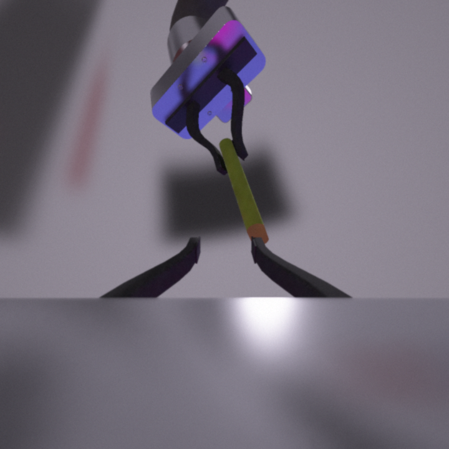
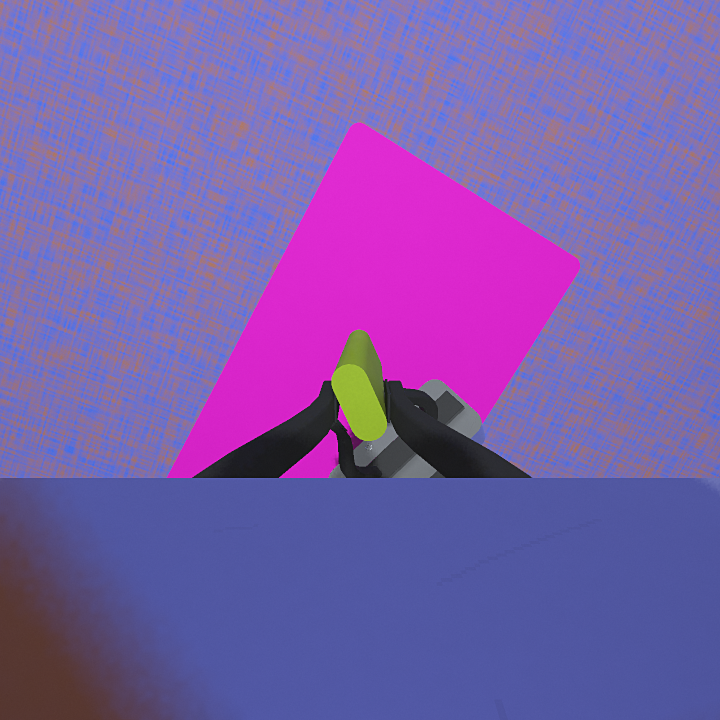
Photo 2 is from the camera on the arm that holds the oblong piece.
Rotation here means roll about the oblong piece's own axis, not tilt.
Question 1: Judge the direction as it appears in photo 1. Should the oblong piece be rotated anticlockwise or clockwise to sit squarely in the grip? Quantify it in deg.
Anticlockwise, 24 deg
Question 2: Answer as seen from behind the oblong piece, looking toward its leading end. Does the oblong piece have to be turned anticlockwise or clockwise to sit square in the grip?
Clockwise
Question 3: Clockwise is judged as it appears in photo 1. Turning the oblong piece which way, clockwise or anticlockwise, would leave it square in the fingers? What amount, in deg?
Anticlockwise, 24 deg
